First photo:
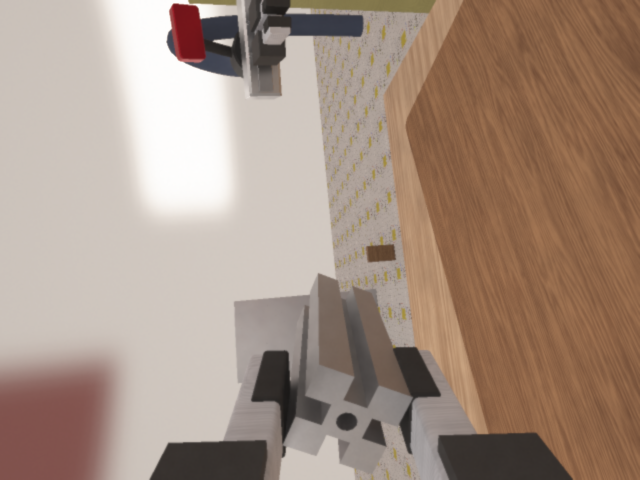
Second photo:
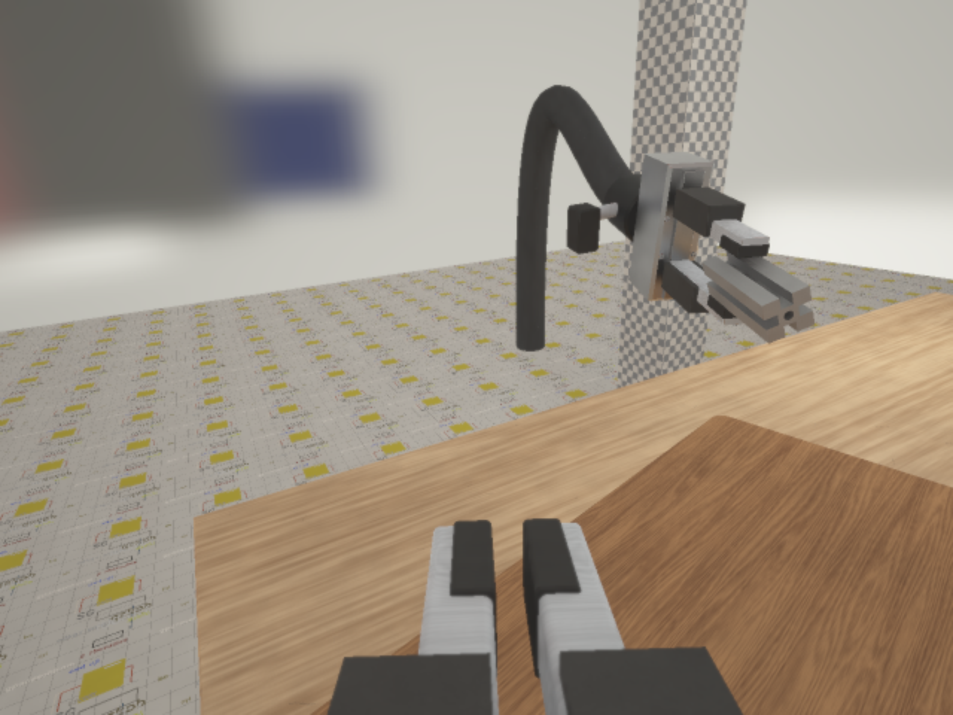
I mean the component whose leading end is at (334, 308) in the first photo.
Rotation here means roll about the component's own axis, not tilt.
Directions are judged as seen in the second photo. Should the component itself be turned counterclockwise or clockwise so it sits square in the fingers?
clockwise
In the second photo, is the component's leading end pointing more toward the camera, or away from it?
toward
